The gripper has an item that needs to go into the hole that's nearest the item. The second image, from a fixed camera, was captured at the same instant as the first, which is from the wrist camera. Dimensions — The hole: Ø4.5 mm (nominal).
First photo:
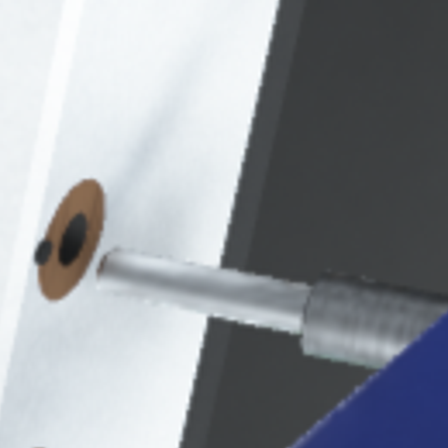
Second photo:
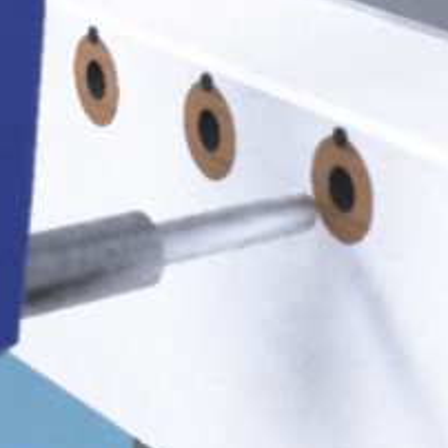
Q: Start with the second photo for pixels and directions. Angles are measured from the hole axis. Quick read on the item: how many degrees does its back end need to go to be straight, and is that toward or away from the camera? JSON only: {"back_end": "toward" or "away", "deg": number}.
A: {"back_end": "away", "deg": 3}
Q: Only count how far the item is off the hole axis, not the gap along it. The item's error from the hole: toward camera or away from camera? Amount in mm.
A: Away from camera, 3.1 mm.
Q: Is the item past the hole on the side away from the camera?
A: Yes
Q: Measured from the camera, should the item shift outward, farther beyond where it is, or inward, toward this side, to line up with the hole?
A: Inward
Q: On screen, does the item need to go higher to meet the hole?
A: Yes
